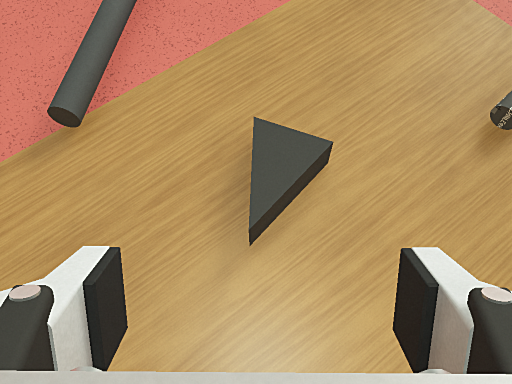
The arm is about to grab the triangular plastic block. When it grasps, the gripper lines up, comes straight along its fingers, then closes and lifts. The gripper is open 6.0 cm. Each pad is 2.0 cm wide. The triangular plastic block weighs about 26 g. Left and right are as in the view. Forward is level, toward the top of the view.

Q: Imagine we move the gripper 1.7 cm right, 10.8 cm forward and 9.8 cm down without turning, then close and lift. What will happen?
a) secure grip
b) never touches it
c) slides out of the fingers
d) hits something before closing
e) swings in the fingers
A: a

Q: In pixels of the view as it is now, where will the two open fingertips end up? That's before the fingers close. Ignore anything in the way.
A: (234, 138) and (348, 138)

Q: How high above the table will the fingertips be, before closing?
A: 2.0 cm

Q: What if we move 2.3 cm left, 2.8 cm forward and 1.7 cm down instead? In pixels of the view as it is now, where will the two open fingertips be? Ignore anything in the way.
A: (73, 207) and (284, 207)
